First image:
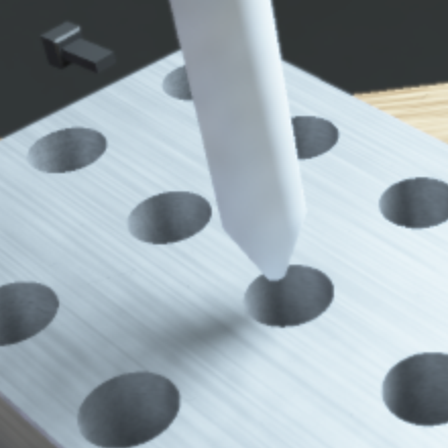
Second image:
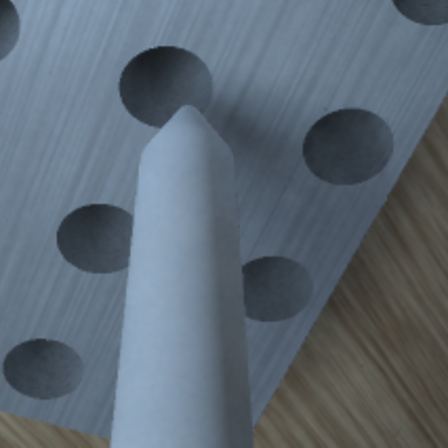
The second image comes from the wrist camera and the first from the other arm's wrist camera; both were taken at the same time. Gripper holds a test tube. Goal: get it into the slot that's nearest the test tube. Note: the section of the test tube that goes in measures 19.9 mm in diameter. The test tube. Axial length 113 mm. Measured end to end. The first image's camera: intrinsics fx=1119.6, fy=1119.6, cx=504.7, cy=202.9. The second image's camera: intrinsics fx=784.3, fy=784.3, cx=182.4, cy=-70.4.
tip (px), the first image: (275, 273)
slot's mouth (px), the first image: (289, 295)
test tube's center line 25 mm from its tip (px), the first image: (259, 191)
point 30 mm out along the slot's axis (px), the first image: (274, 204)
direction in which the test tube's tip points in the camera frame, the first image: [0.03, 0.80, 0.59]
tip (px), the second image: (188, 114)
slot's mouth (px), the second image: (166, 88)
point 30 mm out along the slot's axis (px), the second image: (165, 165)
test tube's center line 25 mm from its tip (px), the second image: (186, 190)
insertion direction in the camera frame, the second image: [-0.02, -0.35, 0.94]
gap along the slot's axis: 12.1 mm
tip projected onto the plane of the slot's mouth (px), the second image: (187, 86)
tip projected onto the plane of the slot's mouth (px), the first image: (281, 308)
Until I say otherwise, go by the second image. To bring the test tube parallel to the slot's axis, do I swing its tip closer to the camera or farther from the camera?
farther
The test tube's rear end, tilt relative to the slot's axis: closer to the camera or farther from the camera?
farther
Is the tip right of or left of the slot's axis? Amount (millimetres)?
5.1 mm right
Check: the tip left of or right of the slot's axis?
right
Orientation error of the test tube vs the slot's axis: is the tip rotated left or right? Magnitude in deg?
2 degrees right
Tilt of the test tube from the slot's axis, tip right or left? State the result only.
right
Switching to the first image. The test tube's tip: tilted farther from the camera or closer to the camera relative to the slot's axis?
closer
